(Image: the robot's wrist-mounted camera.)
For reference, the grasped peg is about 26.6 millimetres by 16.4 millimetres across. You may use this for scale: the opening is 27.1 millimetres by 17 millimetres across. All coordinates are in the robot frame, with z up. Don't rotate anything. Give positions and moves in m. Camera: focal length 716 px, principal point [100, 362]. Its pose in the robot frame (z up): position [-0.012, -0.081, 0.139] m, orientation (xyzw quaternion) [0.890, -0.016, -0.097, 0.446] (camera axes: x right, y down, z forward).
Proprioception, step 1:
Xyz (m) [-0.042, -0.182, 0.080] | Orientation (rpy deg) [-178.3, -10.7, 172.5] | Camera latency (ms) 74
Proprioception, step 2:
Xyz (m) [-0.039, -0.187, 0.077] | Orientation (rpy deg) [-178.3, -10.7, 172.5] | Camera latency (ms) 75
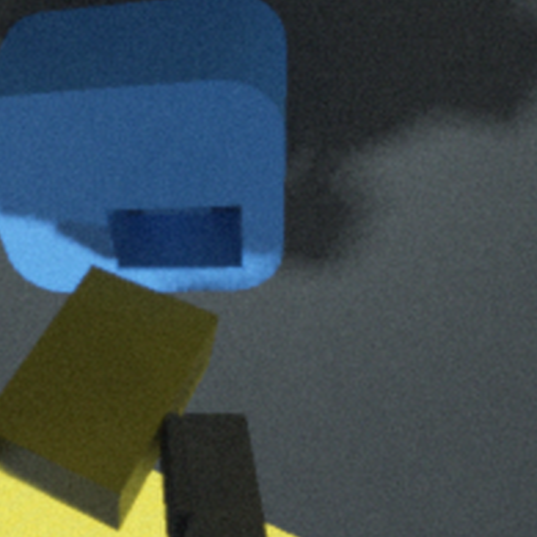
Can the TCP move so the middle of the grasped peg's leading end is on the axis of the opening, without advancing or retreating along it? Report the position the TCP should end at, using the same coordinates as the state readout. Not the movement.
[-0.036, -0.184, 0.077]
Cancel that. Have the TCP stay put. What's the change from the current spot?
[0.000, 0.000, 0.000]
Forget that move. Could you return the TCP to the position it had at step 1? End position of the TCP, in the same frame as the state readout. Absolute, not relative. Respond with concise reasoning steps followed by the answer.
Now at [-0.039, -0.187, 0.077]
Move by [-0.003, 0.005, 0.003]
x: -0.039 - 0.003 = -0.042
y: -0.187 + 0.005 = -0.182
z: 0.077 + 0.003 = 0.080
Final answer: [-0.042, -0.182, 0.080]
